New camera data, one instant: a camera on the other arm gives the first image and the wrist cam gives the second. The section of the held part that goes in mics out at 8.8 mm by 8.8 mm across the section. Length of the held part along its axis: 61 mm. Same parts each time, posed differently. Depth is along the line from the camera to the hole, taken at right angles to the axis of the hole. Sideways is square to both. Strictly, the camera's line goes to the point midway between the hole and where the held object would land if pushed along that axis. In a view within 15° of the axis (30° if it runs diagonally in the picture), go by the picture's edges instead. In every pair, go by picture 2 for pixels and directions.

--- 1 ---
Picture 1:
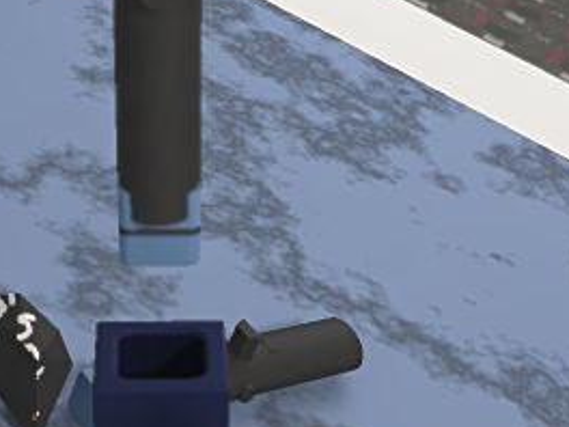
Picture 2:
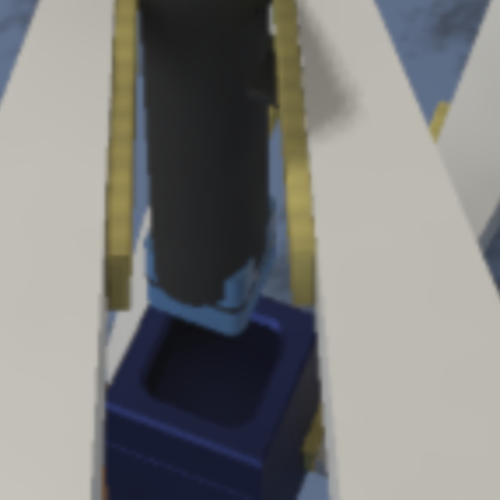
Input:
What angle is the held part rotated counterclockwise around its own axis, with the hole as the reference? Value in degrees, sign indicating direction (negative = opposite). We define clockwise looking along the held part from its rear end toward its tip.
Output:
0.0

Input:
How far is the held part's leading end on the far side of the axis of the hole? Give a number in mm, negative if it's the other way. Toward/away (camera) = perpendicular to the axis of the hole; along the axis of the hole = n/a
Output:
-0.2
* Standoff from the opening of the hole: 13.7 mm

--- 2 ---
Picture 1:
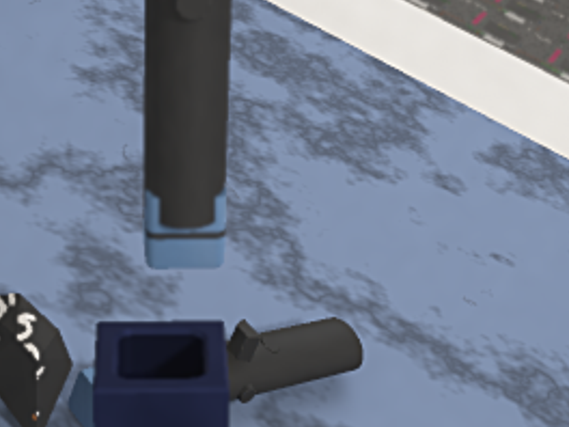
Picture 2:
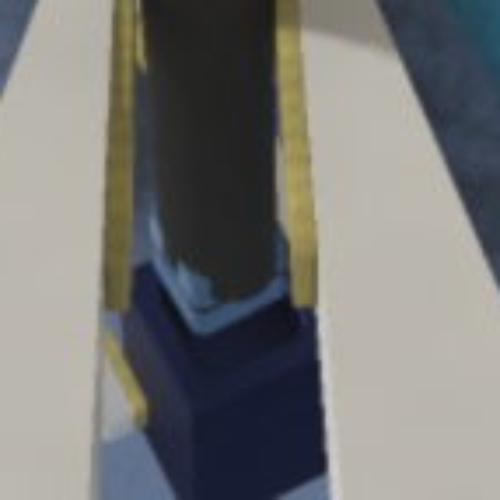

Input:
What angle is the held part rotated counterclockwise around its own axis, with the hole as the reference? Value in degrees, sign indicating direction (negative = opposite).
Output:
2.6

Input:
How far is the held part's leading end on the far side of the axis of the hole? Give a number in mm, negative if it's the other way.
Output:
-4.0
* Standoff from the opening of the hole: 11.7 mm

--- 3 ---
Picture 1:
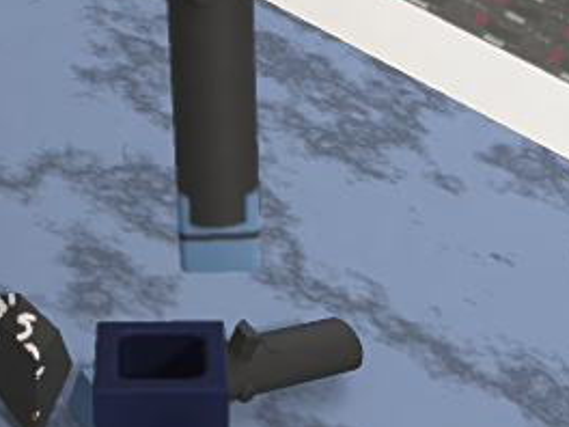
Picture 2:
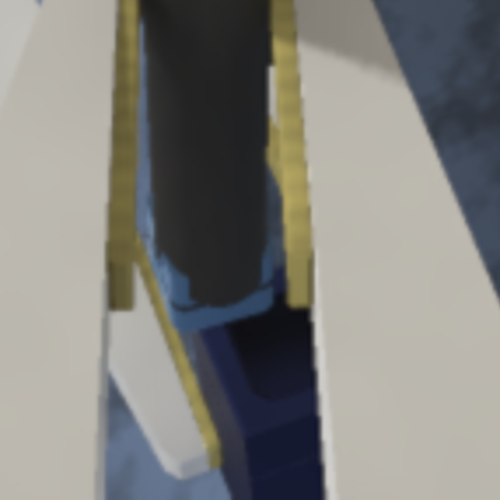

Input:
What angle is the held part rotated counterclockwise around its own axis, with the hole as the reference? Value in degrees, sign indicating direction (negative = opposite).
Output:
-2.7

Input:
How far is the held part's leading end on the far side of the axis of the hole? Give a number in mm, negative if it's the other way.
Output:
-1.9
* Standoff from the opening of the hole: 12.2 mm

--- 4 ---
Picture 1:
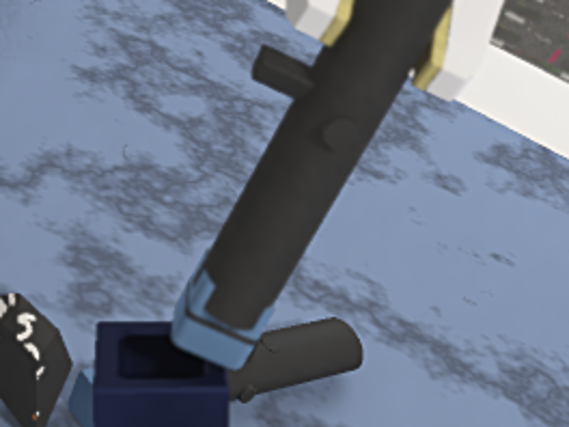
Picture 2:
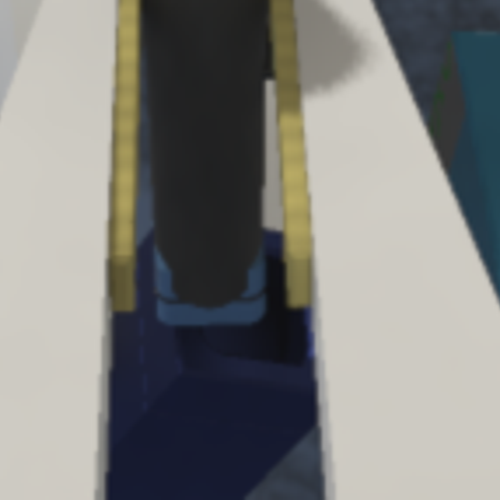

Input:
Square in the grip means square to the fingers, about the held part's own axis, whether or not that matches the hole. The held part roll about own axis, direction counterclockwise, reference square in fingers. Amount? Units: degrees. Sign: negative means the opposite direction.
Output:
0.0

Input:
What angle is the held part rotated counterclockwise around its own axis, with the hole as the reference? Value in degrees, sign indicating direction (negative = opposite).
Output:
-3.6

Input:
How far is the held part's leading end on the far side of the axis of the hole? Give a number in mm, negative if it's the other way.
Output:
-3.3
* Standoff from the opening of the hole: 2.0 mm

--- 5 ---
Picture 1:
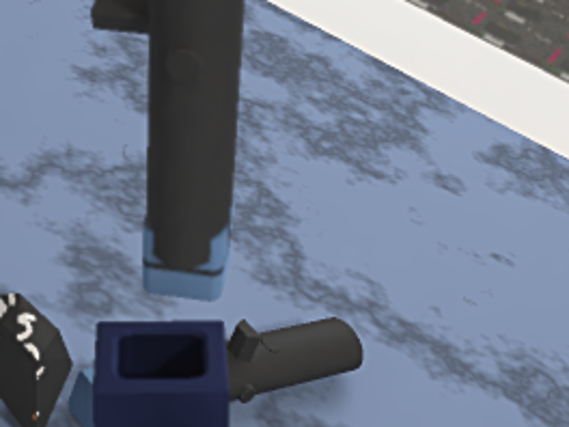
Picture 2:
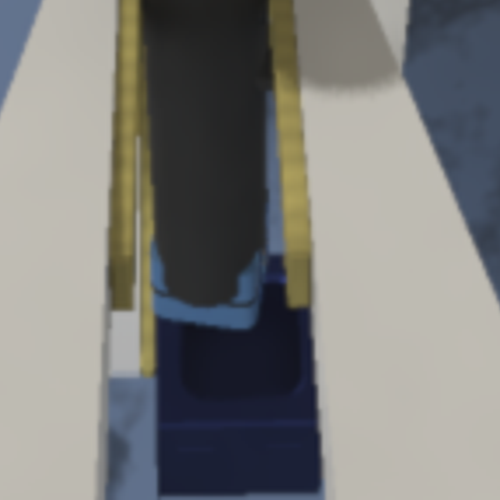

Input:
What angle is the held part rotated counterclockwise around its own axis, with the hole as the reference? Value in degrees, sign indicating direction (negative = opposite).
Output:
-10.9

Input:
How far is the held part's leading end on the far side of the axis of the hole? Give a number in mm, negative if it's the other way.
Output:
1.2
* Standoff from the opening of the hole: 11.4 mm

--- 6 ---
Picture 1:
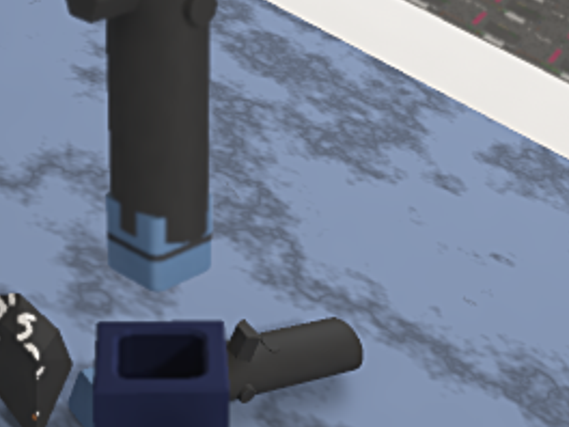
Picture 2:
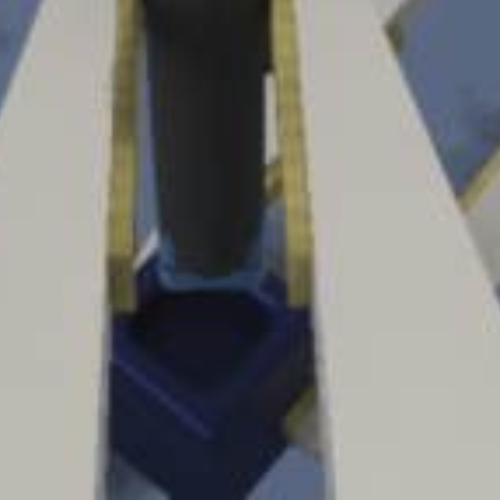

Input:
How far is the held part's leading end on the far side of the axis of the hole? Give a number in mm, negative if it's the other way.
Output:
1.3
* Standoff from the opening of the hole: 12.3 mm
